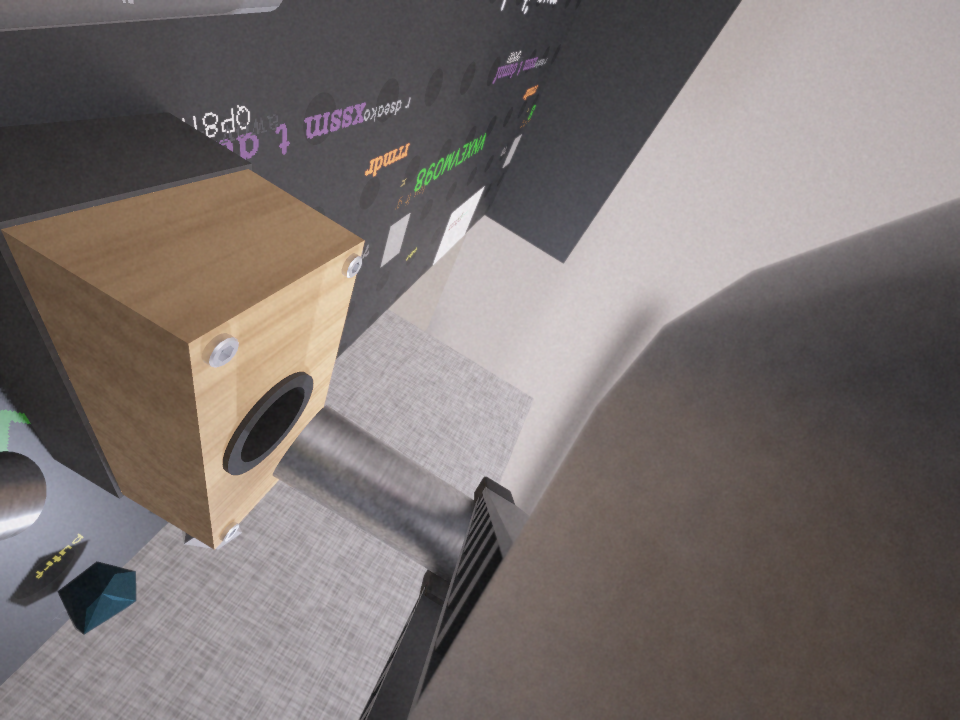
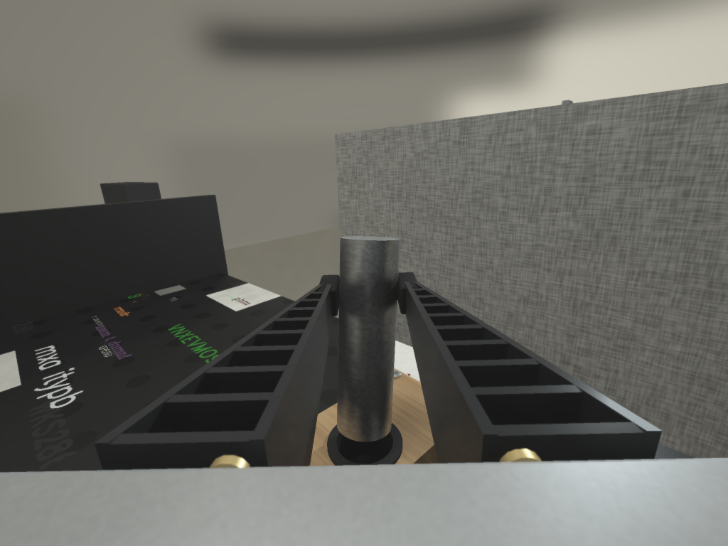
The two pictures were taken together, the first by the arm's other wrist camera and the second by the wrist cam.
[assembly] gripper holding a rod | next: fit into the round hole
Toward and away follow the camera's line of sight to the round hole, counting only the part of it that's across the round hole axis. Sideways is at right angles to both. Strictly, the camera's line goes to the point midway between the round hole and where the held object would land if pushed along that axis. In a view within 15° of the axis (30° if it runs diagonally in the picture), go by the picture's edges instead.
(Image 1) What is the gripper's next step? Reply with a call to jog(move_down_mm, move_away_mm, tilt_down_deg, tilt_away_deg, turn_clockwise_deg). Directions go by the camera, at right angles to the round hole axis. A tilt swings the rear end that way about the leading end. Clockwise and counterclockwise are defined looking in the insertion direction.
jog(0.1, -0.1, -1, -9, 0)
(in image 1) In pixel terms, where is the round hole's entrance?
(275, 423)
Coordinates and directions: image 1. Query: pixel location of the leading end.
(301, 439)
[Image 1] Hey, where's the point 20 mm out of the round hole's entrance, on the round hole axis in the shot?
(332, 458)
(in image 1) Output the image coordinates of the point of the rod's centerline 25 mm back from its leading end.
(371, 483)
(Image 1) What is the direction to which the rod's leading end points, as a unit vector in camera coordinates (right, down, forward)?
[-0.81, -0.57, -0.14]
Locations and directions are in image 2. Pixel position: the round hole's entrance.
(364, 440)
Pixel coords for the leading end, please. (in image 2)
(364, 424)
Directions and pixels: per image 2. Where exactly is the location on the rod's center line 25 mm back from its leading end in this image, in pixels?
(365, 372)
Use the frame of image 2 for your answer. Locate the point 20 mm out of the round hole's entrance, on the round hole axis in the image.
(363, 403)
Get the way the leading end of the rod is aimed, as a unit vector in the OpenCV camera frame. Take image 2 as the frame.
[-0.03, 0.99, 0.16]
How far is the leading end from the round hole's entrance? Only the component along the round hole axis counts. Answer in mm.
9 mm
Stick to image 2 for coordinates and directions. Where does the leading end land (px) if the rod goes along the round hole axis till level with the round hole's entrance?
(364, 440)
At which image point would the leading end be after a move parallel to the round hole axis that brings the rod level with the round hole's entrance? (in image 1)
(275, 423)
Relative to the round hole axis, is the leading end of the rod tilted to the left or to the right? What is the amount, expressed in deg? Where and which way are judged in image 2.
Left, 4°
